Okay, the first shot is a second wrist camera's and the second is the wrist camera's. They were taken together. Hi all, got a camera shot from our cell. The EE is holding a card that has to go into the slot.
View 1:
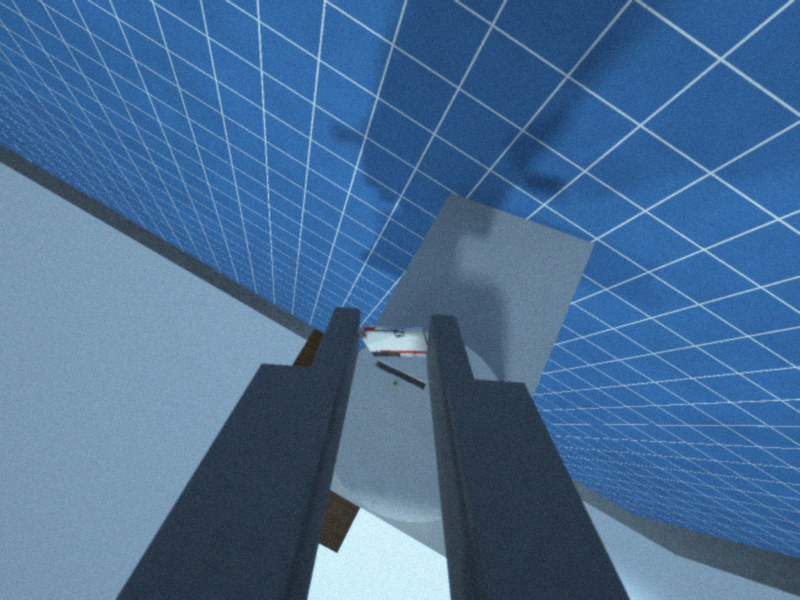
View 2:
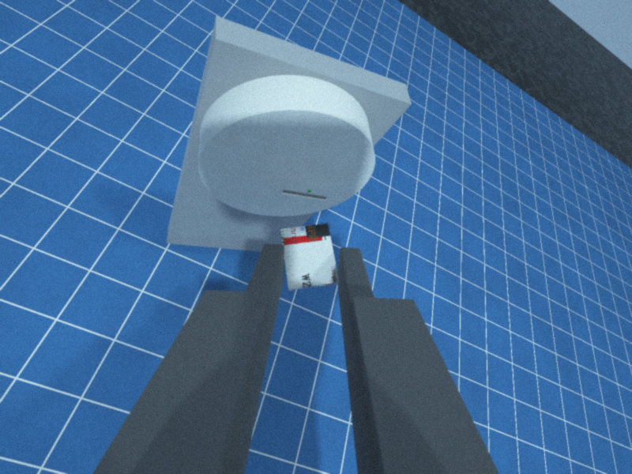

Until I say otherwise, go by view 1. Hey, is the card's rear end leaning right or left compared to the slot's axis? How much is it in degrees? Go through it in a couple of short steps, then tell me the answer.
Leading end at (402, 354)
30 mm back along its center line: (390, 331)
If it were straight, that would be at (395, 328)
The difference has a component of 5.3 px left
At about 2.75 px/mm, that's 5.3 / 2.75 = 1.9 mm
Its rear end leans asin(1.9 / 30) = 4° that way, so its leading end points right
Answer: left, 4 degrees

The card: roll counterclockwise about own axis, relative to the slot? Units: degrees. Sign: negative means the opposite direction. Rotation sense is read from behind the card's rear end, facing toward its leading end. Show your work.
Across its leading end, its midline runs from (374, 354) to (430, 355)
Matched to the slot, that would run from (377, 343) to (427, 366)
So it's rolled about 24° counterclockwise
Answer: 24

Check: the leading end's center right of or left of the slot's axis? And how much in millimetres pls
right, 3.2 mm

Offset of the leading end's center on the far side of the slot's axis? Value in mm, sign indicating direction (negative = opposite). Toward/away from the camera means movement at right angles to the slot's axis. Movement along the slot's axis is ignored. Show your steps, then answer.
View 1: leading end at (402, 354), slot at (400, 374)
View 2: leading end at (304, 226), slot at (305, 195)
Let g be the gap along the axis, d the offset away from view 1's camera, and s the offset to the right in view 1
s ≈ 3.2 mm
In view 1 it looks 7.6 mm out along the axis: 0.28 g + 0.96 d - 0.03 s = 7.6
In view 2 it looks 15.7 mm out along the axis: 0.85 g + 0.51 d + 0.14 s = 15.7
Solving: g = 15.9 mm, d = 3.4 mm
Answer: 3.4
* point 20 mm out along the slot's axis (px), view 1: (396, 360)
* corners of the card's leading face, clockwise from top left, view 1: (374, 351), (430, 352), (430, 357), (374, 356)
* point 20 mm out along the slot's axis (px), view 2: (309, 230)
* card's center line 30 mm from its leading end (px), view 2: (313, 282)
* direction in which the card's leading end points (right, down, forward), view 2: [-0.16, -0.88, 0.45]
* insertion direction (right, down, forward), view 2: [-0.10, -0.90, 0.42]
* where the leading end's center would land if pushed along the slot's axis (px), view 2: (301, 199)
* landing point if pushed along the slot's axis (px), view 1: (404, 365)

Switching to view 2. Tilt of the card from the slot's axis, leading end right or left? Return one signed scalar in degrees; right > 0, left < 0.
-3
